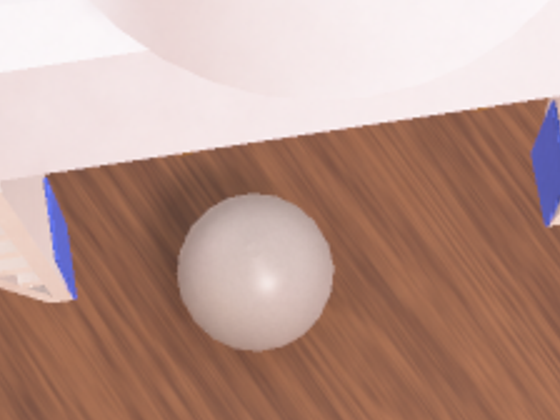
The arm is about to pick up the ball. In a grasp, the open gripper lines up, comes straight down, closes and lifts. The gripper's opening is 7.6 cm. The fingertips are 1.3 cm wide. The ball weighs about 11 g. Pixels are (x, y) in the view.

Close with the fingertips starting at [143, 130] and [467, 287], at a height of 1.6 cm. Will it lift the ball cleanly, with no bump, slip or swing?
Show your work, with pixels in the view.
Way in: clear.
The fingers overlap it by 1.2 cm from their tips.
They meet a corner or a slope.
That's too steep for friction to hold.
Answer: No.
